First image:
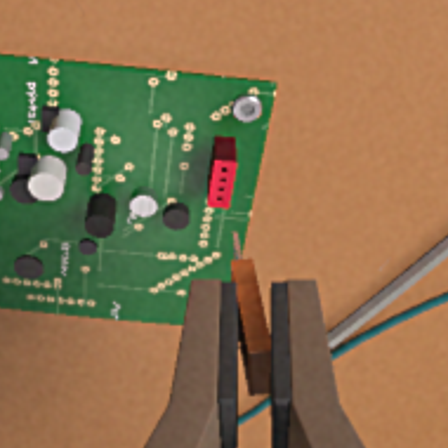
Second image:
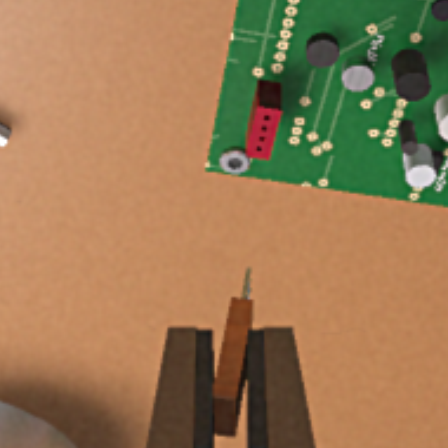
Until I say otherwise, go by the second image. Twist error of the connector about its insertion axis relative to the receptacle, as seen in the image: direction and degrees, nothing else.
counterclockwise 9°

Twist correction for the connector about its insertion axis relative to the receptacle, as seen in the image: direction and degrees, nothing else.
clockwise 9°

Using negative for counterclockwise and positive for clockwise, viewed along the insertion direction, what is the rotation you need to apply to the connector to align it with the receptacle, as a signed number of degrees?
+9°

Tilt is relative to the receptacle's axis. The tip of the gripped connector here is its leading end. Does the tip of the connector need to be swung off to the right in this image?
No.

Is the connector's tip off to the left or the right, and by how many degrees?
The right, 6°

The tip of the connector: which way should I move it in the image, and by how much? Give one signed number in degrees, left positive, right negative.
6°

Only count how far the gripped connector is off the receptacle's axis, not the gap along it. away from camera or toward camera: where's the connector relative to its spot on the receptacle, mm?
away from camera, 8.8 mm

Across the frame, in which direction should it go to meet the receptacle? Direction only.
right

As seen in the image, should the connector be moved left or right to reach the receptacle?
Right
